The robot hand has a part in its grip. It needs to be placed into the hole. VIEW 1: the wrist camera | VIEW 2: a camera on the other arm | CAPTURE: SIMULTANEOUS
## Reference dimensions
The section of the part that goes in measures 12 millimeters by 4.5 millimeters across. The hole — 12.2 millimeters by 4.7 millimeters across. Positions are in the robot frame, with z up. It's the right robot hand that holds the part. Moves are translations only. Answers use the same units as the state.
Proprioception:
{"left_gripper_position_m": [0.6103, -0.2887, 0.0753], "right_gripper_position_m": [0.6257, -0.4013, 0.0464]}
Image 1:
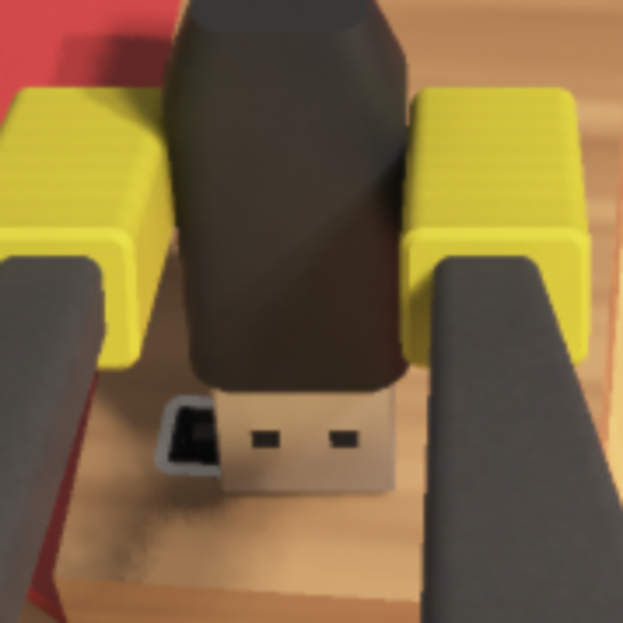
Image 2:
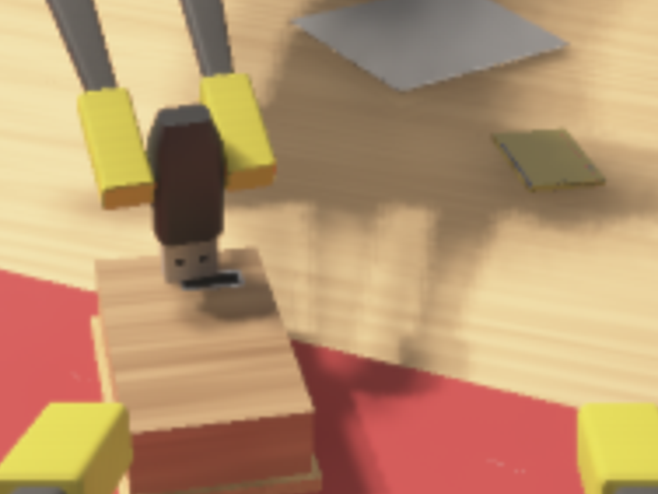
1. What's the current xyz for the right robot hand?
[0.6257, -0.4013, 0.0464]

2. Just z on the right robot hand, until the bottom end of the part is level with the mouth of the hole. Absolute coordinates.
[0.6257, -0.4013, 0.0457]

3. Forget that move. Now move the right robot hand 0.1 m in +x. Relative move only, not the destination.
[0.1000, 0.0000, 0.0000]
